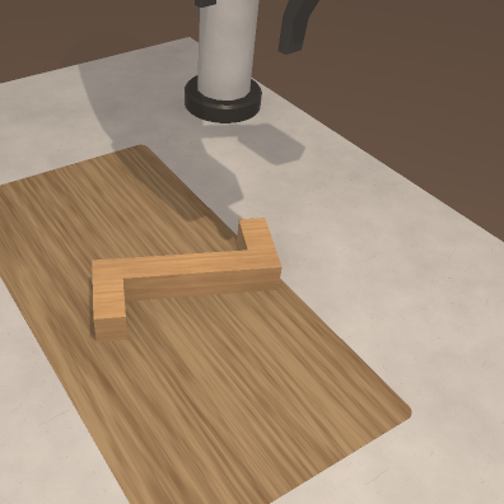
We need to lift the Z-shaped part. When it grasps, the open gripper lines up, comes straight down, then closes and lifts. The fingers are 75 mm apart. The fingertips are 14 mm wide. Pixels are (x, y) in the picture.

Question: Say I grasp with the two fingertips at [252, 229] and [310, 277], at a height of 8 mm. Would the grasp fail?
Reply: Yes
